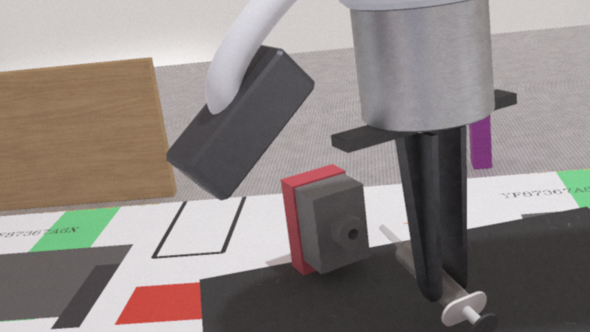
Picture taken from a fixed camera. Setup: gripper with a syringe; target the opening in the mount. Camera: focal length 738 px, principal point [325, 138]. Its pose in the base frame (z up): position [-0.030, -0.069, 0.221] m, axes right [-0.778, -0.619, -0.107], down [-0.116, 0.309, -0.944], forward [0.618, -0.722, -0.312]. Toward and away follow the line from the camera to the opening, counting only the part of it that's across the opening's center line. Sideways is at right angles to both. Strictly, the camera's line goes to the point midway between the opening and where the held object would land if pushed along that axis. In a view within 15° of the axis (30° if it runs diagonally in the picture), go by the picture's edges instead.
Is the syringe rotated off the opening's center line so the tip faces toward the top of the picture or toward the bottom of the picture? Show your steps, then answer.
Tip at [381, 227]
50 mm back along its center line: [433, 278]
If it were straight, that would be at [434, 258]
The difference has a component of 16.7 px toward the bottom of the picture
At about 1.93 px/mm, that's 16.7 / 1.93 = 8.7 mm
Its back end leans asin(8.7 / 50) = 10° that way, so its tip points toward the top of the picture
Answer: Up
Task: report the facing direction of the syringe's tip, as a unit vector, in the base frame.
[0.89, -0.38, 0.23]
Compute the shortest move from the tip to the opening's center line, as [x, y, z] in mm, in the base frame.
[5.7, 13.7, -2.5]
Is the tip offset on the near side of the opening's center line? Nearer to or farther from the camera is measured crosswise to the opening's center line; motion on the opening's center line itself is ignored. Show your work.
Tip at [381, 227], opening at [353, 234]
Gap along the axis ≈ 7.7 mm
Pushed straight in, it lands at [374, 222]
Its miss has a component of 12.2 px to the far side
Scale that way ≈ 1.37 px/mm
Offset = 12.2 / 1.37 = 8.9 mm
Answer: No
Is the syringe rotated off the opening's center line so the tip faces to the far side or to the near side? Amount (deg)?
Near side, 9°
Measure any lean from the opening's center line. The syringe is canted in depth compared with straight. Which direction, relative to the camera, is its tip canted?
Toward the camera
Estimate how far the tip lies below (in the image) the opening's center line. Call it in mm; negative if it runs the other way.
-12.1
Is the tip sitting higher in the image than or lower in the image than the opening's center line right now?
Higher
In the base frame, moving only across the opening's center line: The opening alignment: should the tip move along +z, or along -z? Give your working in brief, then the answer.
Move toward the bottom of the picture ≈ 12.1 mm, along [0.27, 0.64, -0.72]
Move to the far side ≈ -8.9 mm, along [-0.28, -0.66, -0.70]
z: 12.1 × -0.72 + -8.9 × -0.7 = -2.5 mm
Answer: -z
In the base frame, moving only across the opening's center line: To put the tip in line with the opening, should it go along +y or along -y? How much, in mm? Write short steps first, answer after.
Move toward the bottom of the picture ≈ 12.1 mm, along [0.27, 0.64, -0.72]
Move to the far side ≈ -8.9 mm, along [-0.28, -0.66, -0.70]
y: 12.1 × 0.64 + -8.9 × -0.66 = 13.6 mm
Answer: +y, 13.6 mm
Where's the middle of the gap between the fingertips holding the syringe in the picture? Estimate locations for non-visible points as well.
[442, 294]
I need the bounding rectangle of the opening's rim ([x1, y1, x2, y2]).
[348, 228, 358, 239]
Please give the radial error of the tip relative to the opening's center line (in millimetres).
15.1 mm
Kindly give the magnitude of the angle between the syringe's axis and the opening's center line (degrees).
13°
